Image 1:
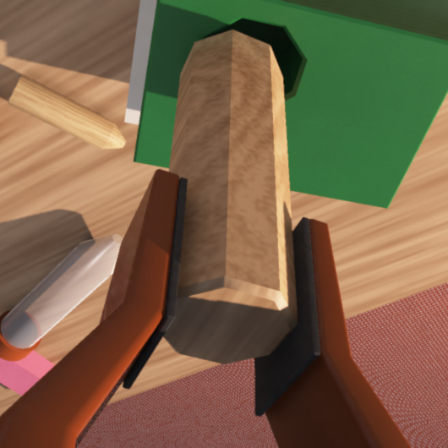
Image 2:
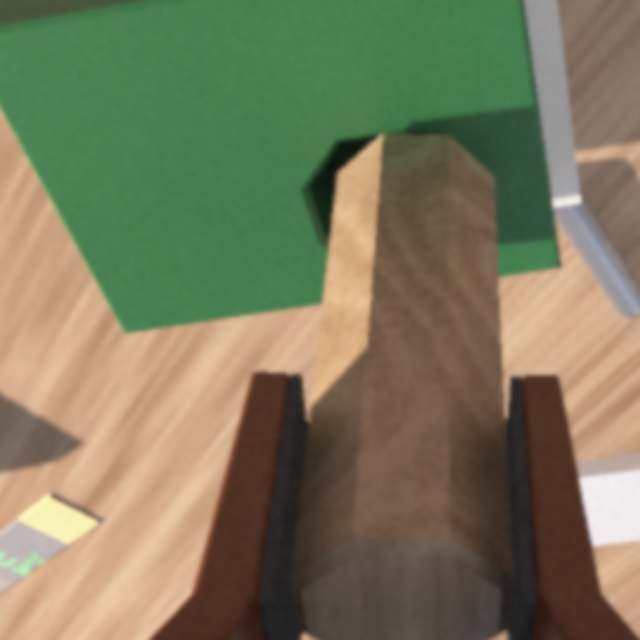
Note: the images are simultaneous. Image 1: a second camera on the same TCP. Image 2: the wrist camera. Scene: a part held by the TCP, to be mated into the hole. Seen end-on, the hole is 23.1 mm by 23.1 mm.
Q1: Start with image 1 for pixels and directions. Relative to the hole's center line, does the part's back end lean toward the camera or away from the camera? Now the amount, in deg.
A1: 1° away
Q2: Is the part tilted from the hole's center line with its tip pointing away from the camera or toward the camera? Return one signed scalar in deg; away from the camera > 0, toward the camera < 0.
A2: -1
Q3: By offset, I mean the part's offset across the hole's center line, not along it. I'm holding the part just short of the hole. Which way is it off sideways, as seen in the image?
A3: Left.
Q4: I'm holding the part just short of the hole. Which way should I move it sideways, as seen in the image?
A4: Right.
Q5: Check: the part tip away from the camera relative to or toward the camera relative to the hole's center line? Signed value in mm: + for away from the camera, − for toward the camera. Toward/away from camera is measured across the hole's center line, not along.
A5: 1
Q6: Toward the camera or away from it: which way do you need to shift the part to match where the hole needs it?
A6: Toward
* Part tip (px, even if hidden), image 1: (232, 72)
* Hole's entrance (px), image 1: (251, 67)
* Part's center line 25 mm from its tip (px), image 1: (230, 139)
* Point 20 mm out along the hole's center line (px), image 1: (250, 116)
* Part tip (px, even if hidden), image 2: (416, 196)
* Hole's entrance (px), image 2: (391, 204)
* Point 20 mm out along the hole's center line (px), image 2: (389, 291)
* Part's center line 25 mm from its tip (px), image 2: (413, 305)
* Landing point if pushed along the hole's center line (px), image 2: (416, 191)
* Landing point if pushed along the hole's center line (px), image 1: (232, 69)
